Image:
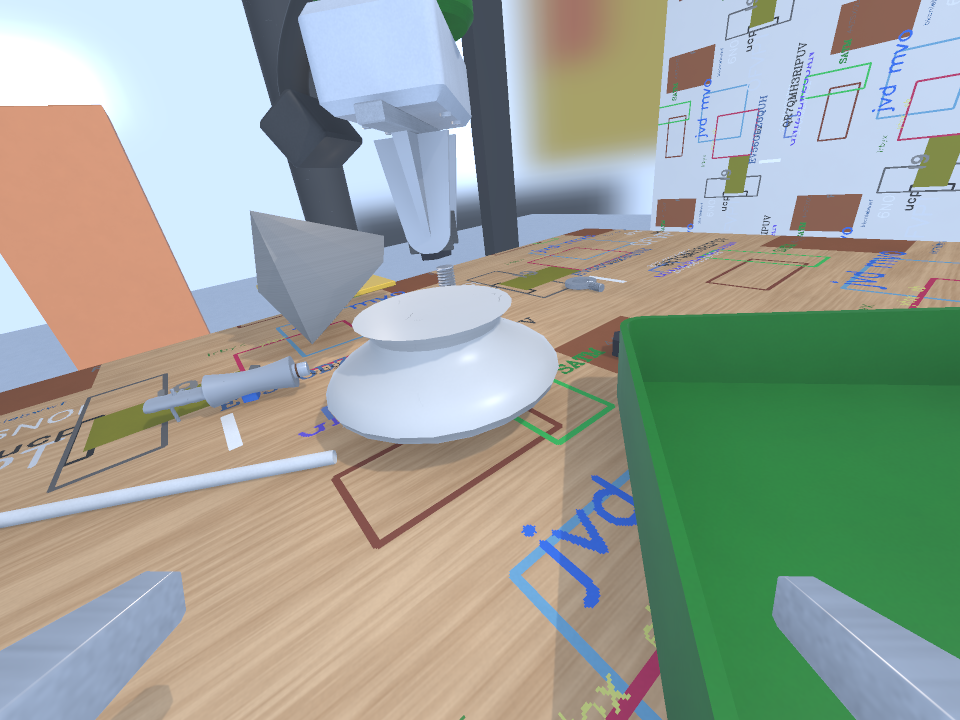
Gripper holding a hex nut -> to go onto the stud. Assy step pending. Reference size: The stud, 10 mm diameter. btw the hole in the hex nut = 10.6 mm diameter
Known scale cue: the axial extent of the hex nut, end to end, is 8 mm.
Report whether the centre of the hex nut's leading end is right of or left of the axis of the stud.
Left
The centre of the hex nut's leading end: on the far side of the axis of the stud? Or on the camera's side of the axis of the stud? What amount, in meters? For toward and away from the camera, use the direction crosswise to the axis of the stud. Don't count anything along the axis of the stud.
Hard to tell from this view: somewhere between 0.0070 m to the camera's side and 0.0050 m to the far side. I'd look again from closer, or from another side.
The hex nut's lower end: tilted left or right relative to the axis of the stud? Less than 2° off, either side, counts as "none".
Right
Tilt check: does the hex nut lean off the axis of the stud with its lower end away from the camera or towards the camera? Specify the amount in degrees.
Towards, 1°
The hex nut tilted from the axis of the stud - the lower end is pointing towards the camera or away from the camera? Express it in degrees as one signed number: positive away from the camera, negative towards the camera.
-1
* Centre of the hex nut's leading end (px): (437, 256)
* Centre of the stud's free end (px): (444, 266)
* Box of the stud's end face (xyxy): [435, 264, 453, 268]
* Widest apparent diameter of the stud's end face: 17 px
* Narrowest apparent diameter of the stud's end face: 4 px
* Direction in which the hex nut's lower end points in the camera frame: [0.18, 0.88, 0.43]
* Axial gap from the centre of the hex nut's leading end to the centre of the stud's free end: 0.0059 m
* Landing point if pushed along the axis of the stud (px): (439, 267)
